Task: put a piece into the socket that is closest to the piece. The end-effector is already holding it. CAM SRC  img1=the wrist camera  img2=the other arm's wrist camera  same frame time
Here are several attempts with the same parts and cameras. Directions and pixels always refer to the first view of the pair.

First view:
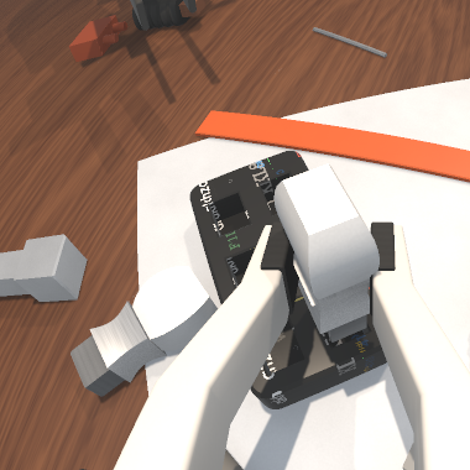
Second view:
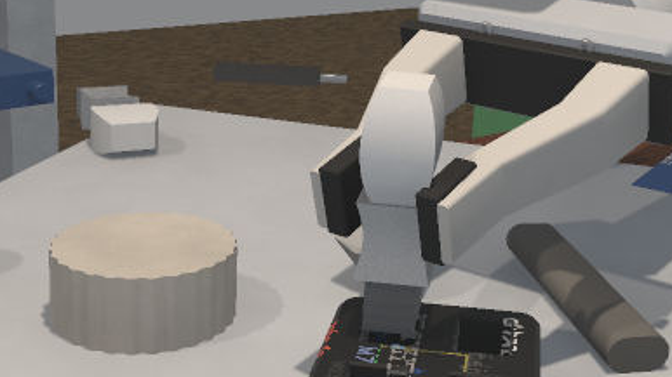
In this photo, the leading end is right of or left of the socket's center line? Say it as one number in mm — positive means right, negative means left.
-0.2
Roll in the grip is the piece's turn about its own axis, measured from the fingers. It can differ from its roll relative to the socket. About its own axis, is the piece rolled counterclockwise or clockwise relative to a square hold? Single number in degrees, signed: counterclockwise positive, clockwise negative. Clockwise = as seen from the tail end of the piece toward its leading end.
26
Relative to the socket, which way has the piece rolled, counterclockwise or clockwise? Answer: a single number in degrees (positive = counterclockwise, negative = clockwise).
0
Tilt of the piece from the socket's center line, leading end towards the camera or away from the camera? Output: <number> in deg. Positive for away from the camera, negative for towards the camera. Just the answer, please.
0
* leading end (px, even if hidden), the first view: [338, 313]

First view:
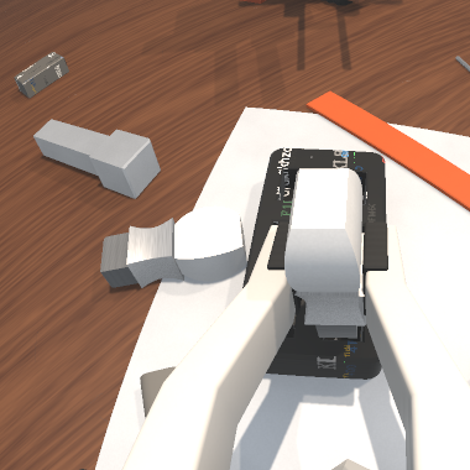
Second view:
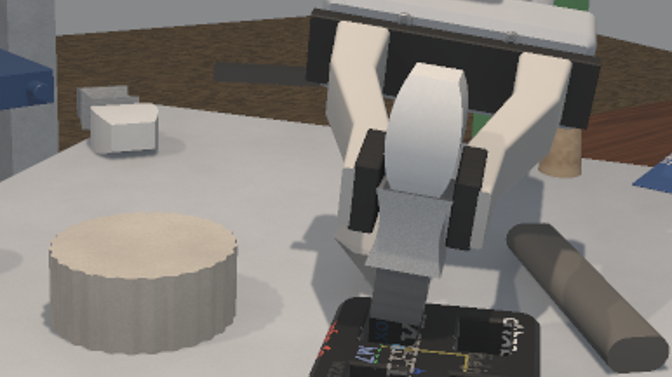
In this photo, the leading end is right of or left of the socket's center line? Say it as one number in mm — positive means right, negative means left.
-1.6
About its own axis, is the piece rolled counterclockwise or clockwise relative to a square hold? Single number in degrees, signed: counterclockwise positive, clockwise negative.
0
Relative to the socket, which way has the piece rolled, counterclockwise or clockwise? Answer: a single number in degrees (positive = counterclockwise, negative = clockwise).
0
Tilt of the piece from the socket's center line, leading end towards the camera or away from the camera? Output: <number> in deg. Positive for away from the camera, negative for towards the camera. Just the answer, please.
3
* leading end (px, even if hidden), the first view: [339, 313]

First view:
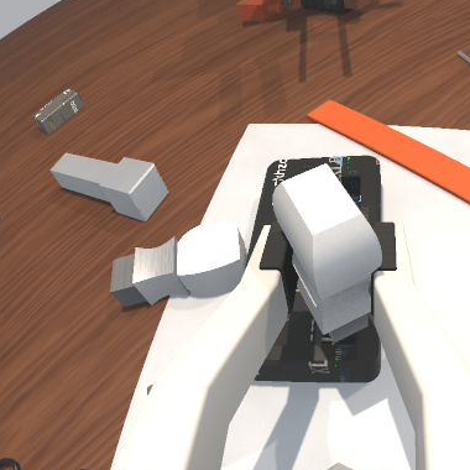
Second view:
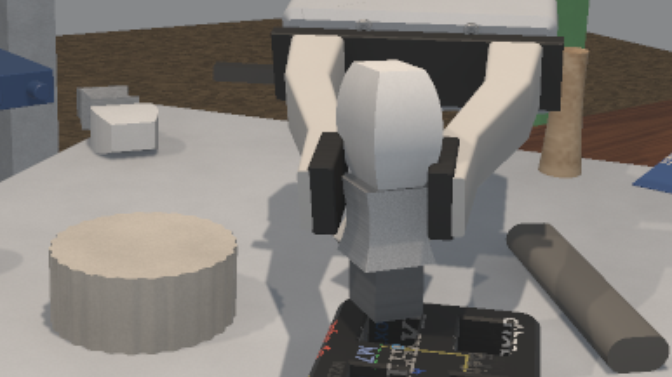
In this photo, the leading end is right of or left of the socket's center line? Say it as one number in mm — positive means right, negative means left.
1.7
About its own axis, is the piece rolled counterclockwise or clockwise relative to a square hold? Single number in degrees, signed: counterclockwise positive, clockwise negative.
30
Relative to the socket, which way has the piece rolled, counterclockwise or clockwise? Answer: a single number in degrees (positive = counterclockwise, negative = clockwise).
30
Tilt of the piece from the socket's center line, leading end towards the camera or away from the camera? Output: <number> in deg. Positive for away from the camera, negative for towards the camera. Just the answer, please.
4
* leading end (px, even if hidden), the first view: [338, 313]
